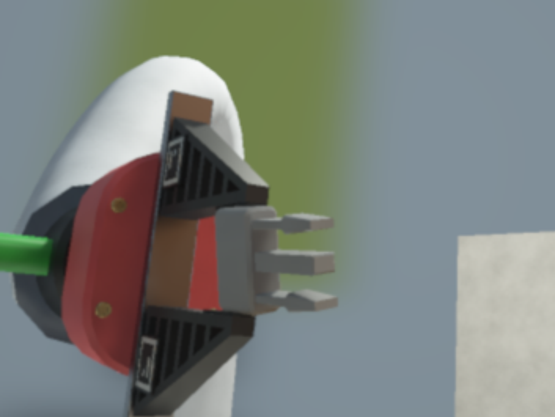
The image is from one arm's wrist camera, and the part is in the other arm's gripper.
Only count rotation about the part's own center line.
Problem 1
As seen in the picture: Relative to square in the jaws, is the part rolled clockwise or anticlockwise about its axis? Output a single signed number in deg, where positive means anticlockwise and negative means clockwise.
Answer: 12

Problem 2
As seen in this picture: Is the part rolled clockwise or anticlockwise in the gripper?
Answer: Anticlockwise

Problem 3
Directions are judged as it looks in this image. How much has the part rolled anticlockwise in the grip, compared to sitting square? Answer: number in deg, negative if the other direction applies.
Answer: 12

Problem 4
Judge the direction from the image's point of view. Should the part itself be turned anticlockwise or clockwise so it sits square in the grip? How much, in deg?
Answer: 12° clockwise
